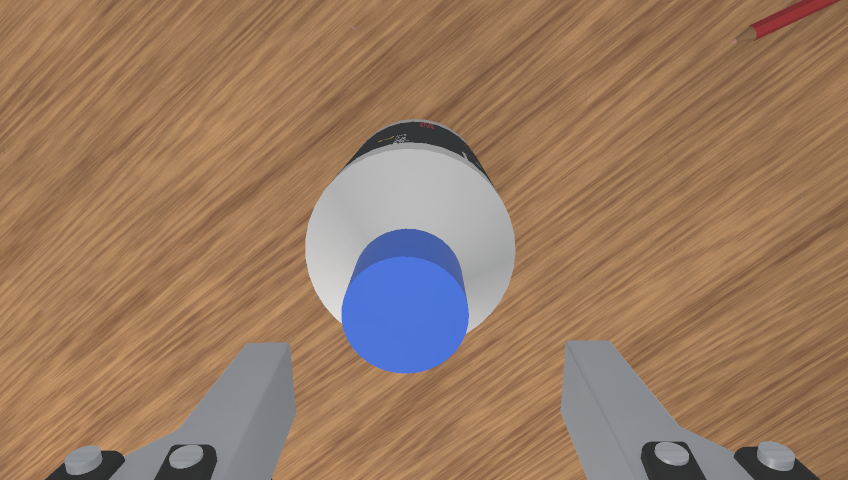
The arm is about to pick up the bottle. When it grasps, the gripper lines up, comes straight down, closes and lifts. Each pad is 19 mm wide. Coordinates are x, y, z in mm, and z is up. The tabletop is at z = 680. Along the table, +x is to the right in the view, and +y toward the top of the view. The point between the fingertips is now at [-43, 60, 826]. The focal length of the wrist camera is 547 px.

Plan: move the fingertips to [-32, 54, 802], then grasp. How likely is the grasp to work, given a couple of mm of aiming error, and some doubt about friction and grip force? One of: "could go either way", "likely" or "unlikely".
unlikely

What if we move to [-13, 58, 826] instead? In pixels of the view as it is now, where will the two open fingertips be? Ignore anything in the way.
[426, 391] and [694, 389]

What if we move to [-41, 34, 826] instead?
[305, 477] and [559, 475]

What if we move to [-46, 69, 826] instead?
[275, 343] and [550, 342]

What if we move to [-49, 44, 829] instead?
[267, 452] and [533, 450]

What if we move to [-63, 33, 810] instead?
[238, 437] and [464, 435]

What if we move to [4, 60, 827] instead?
[502, 382] and [774, 380]
